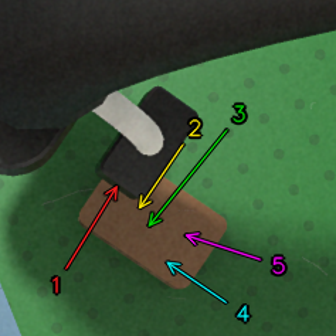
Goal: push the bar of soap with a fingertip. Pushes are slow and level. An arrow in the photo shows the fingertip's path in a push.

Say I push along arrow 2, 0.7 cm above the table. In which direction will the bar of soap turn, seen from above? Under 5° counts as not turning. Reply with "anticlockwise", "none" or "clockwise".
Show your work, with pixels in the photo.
The push goes from (183, 144) to (139, 207).
In the photo, it goes mostly down.
The center of mass is at (151, 222).
The push's line passes left of the center of mass.
Pushing down, left of the center of mass, turns it counterclockwise.
Answer: anticlockwise
